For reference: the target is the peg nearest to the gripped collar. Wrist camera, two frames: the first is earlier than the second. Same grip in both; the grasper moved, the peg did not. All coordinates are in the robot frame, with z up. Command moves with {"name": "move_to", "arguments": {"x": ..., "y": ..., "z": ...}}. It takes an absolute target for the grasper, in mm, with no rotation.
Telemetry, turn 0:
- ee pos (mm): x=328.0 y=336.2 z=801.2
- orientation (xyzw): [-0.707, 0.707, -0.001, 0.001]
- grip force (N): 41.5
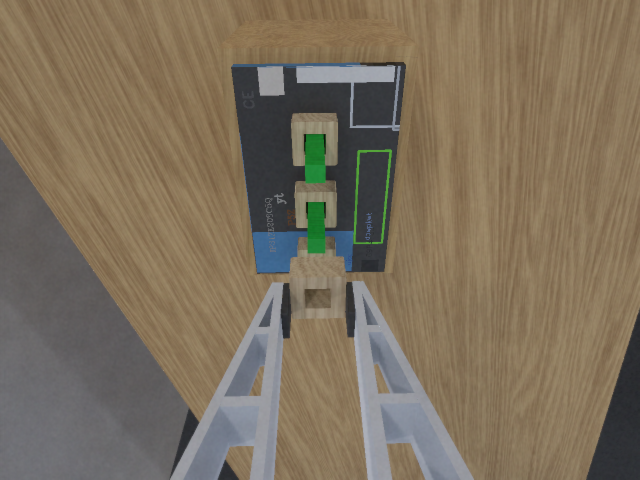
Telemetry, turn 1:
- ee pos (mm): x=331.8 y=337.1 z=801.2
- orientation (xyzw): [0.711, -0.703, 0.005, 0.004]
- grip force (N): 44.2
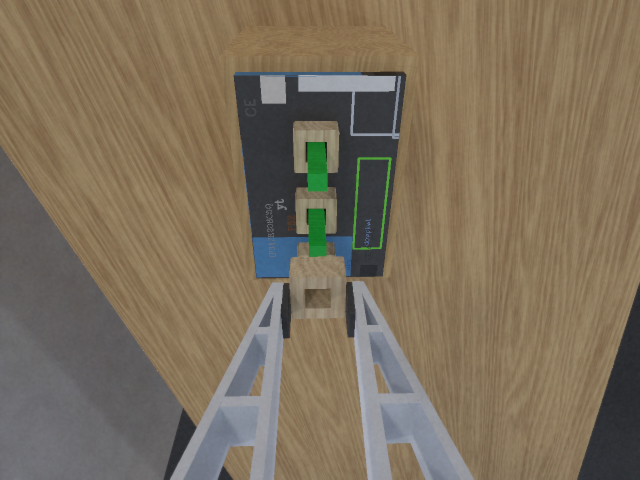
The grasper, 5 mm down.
{"name": "move_to", "arguments": {"x": 331.8, "y": 337.1, "z": 796.2}}
